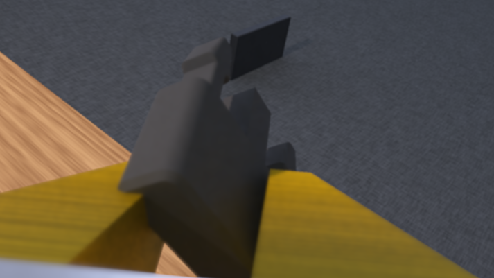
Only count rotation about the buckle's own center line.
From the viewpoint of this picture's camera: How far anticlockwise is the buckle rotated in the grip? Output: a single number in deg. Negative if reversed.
29
